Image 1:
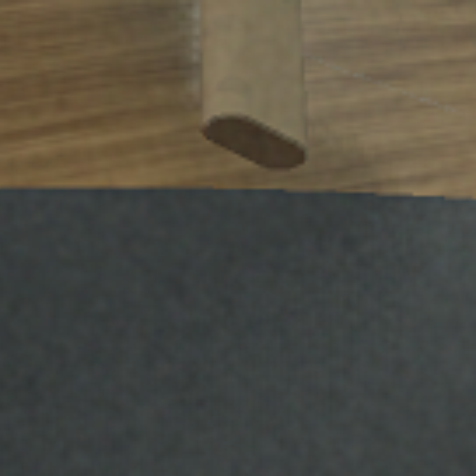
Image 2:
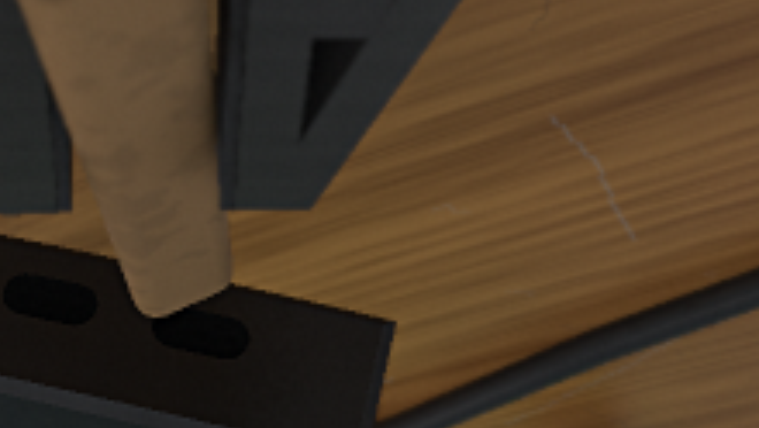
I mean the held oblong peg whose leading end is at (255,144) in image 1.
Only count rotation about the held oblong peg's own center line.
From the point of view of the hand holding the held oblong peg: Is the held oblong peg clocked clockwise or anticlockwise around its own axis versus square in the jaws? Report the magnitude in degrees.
23° anticlockwise

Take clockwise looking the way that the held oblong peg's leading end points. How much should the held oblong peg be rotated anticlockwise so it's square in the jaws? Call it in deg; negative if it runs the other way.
-23

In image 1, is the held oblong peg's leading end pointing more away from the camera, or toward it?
toward

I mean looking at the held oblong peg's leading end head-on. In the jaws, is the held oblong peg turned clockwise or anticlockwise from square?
clockwise

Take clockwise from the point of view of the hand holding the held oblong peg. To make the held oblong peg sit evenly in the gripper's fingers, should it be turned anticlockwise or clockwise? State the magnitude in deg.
23° clockwise
